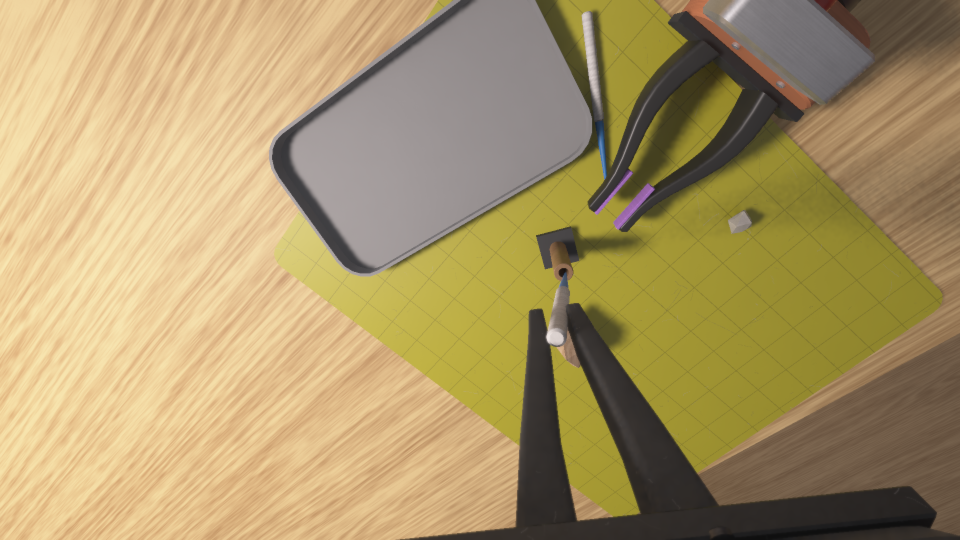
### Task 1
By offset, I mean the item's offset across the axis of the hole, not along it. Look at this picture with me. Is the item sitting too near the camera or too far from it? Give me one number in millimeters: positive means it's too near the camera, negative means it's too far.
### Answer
+6 mm
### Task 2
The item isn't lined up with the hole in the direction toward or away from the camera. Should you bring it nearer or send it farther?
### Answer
Farther
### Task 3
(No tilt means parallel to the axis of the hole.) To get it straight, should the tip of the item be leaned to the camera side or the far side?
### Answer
Lean it 11° to the camera side.
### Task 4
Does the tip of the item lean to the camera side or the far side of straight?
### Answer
It leans to the far side, by 11°.
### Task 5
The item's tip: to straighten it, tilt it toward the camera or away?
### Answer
Toward, by 11°.
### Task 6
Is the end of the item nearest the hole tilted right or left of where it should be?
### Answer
right
